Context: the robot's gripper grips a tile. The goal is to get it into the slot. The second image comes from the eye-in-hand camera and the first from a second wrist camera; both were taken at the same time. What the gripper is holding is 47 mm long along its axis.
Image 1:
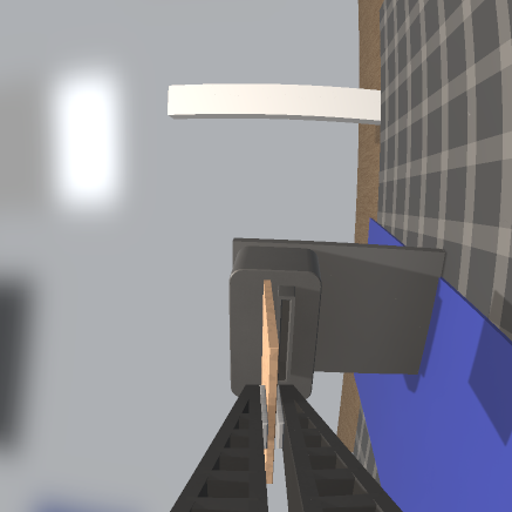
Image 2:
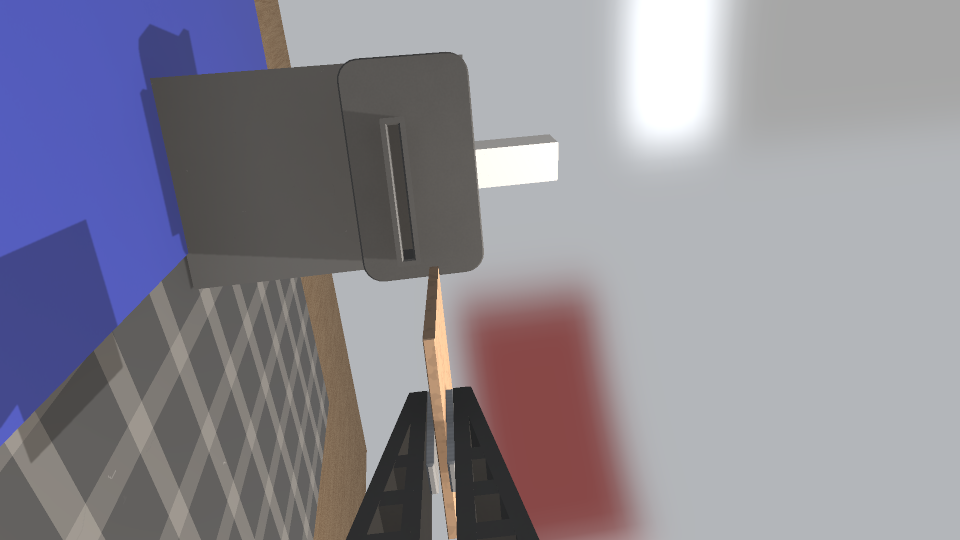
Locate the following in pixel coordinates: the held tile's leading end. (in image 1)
(265, 341)

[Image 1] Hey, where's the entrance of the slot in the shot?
(284, 343)

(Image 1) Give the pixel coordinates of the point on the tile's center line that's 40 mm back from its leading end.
(270, 408)

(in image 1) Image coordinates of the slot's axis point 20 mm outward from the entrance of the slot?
(283, 364)

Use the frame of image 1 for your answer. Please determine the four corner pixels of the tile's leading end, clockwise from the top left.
(263, 279), (270, 279), (267, 395), (261, 395)

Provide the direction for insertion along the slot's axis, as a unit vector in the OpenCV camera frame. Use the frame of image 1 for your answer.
[0.08, -0.43, 0.90]

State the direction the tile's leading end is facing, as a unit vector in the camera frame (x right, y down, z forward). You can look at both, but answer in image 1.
[0.00, -0.38, 0.92]

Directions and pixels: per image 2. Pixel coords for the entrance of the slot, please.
(400, 194)

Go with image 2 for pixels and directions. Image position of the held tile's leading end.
(443, 346)

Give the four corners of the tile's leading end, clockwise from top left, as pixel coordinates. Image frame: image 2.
(429, 266), (438, 265), (455, 419), (447, 420)

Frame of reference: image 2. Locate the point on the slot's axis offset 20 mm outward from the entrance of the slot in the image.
(401, 200)

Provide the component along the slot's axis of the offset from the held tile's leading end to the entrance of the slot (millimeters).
60 mm

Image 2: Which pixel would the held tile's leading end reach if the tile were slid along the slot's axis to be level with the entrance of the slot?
(431, 289)

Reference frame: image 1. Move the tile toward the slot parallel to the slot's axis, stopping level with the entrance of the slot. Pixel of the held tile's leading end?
(272, 276)

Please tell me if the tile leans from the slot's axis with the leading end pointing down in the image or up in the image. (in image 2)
Up

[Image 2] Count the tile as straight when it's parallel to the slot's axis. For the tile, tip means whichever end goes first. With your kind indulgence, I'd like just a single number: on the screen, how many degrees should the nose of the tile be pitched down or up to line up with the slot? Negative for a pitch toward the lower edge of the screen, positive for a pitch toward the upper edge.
-4°

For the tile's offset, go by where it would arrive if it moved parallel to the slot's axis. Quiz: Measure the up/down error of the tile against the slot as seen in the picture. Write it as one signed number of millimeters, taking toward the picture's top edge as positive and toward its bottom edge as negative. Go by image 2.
-37 mm

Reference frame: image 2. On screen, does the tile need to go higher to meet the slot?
Yes

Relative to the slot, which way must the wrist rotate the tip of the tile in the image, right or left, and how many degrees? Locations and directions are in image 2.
Left, 5 degrees

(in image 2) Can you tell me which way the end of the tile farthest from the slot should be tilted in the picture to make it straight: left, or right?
Right
